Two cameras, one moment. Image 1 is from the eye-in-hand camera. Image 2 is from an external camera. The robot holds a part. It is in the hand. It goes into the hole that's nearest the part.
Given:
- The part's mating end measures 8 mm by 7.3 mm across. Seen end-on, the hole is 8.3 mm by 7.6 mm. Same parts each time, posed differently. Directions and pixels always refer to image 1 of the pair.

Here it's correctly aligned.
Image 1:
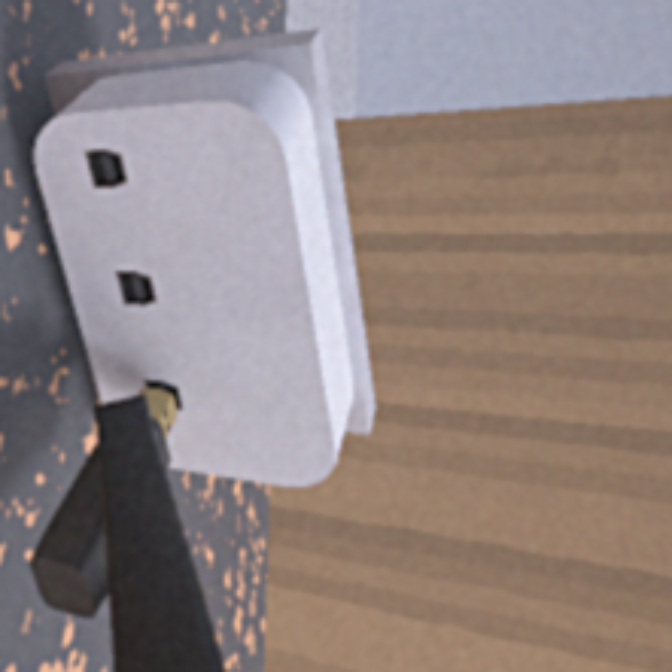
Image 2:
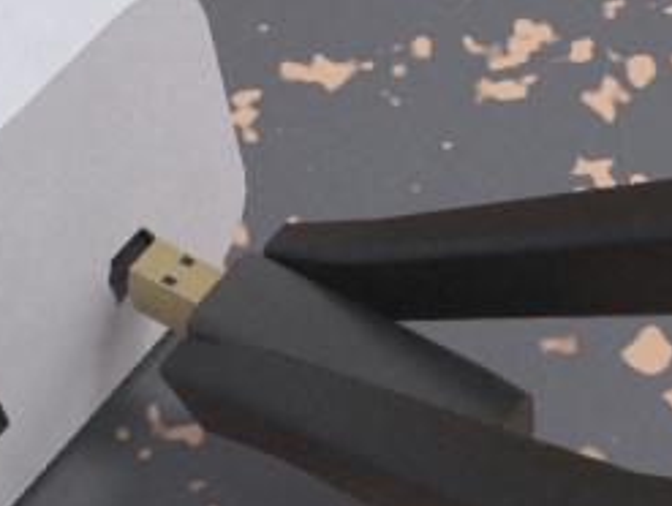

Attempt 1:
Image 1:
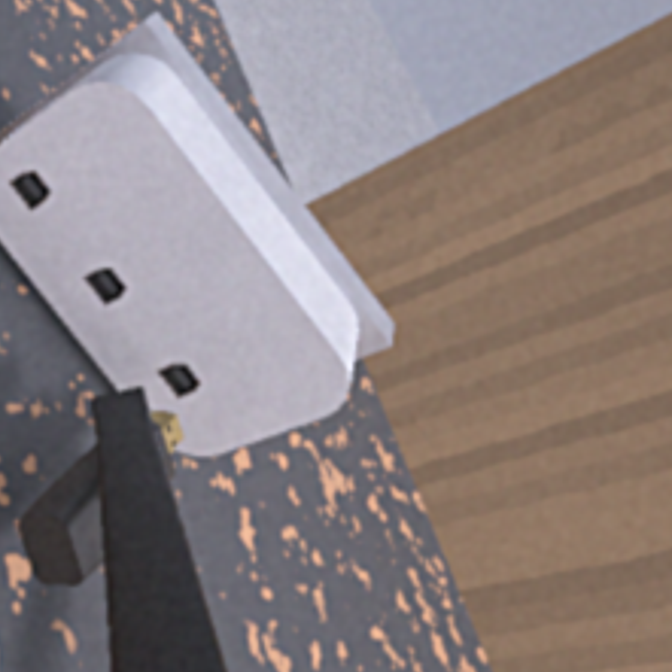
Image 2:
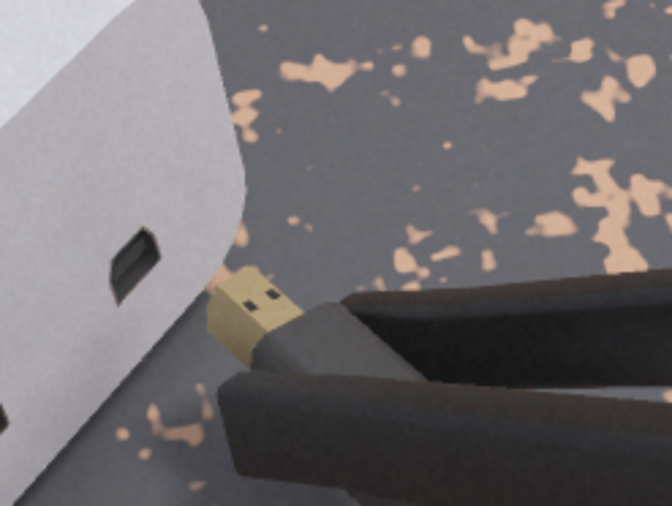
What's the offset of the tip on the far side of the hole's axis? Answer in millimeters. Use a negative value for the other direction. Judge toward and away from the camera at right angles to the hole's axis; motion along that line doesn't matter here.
4.4
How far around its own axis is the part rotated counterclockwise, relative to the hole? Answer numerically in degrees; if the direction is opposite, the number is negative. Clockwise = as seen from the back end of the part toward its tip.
-15
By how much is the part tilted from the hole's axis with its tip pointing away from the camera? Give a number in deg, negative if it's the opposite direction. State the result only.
8
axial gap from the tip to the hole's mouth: 12.1 mm

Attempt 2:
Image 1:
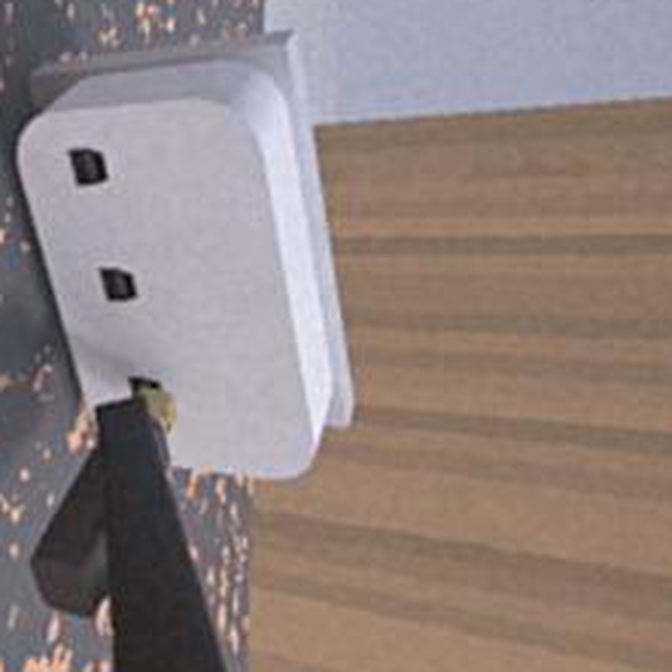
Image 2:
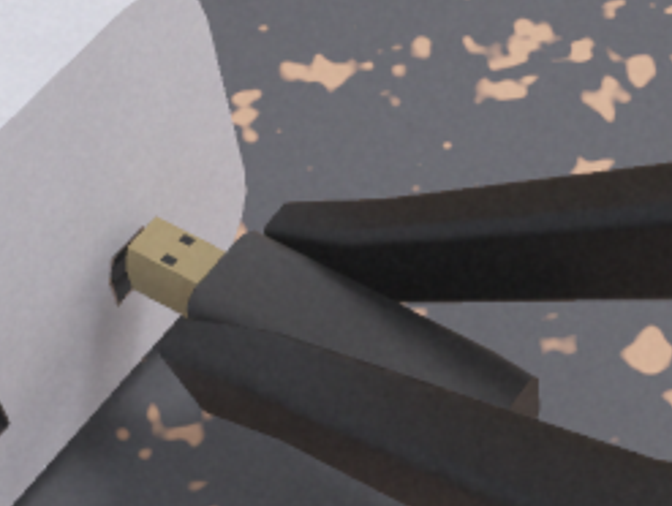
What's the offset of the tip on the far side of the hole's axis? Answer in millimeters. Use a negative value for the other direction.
-2.0
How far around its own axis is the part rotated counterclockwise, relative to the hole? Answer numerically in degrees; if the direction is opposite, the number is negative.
0
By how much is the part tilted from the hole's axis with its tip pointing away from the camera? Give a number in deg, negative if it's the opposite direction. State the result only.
-1
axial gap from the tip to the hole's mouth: 2.9 mm

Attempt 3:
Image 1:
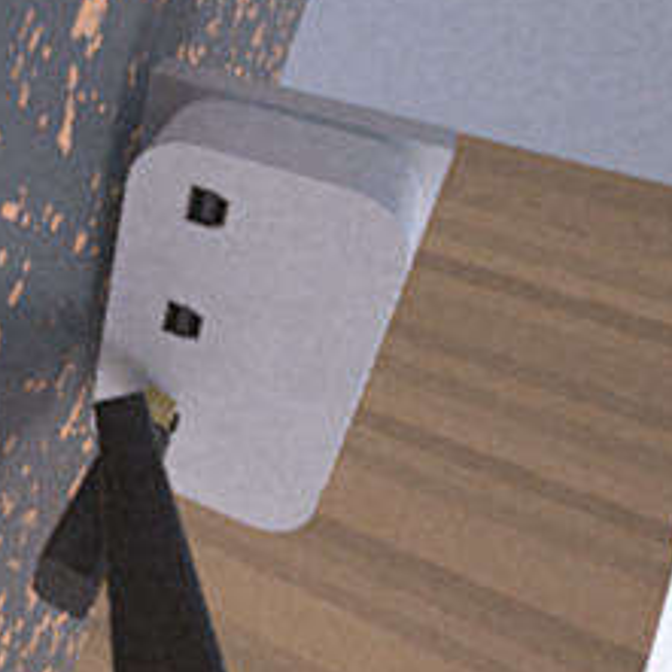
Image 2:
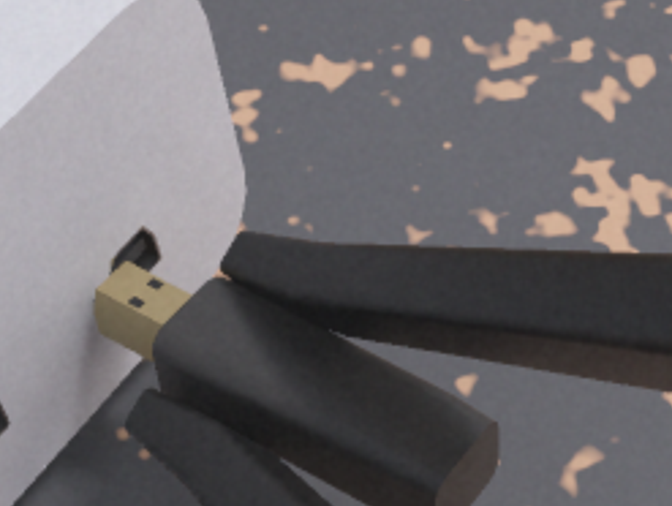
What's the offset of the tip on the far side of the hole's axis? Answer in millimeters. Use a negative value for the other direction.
-4.2
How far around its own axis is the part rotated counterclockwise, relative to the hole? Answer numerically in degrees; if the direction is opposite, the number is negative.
-5
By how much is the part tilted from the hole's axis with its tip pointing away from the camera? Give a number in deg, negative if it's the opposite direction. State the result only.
0
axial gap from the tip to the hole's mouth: 0.3 mm
